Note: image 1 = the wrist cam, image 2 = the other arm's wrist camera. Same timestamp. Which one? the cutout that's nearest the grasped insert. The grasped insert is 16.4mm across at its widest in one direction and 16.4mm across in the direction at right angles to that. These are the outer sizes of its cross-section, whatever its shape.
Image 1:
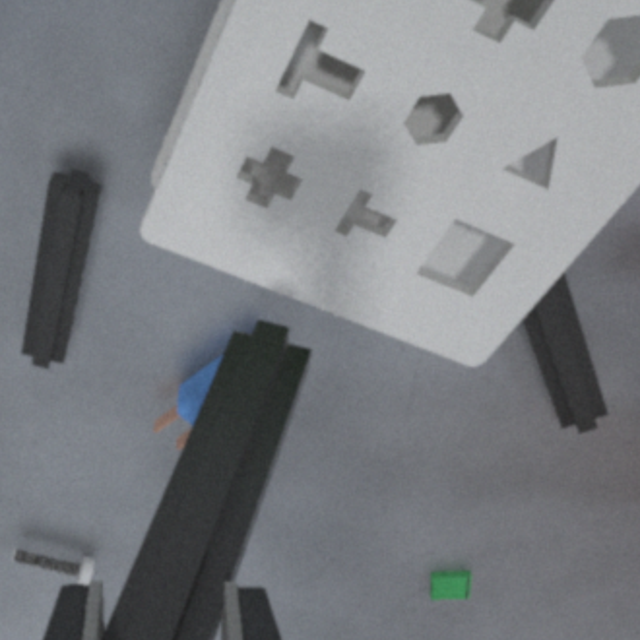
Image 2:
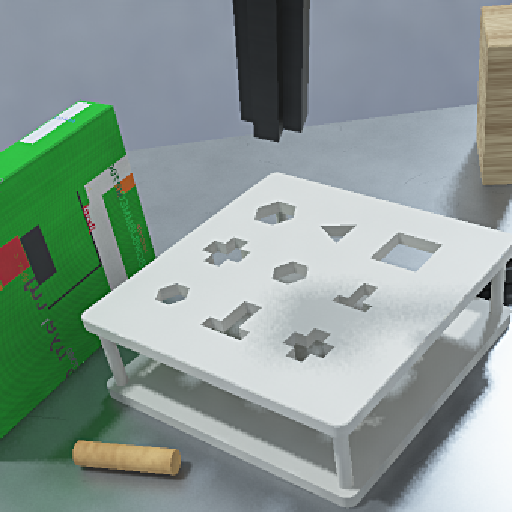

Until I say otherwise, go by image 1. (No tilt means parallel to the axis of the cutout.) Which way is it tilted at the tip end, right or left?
right
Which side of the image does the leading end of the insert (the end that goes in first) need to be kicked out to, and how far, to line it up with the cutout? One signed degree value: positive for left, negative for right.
17°
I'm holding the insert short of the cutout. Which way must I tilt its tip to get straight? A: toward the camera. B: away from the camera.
B
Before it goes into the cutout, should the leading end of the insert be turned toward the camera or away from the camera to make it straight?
away
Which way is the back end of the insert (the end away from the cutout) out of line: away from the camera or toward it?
Away from the camera
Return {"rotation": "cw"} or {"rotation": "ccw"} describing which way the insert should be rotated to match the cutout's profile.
{"rotation": "cw"}
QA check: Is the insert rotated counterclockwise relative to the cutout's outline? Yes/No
Yes
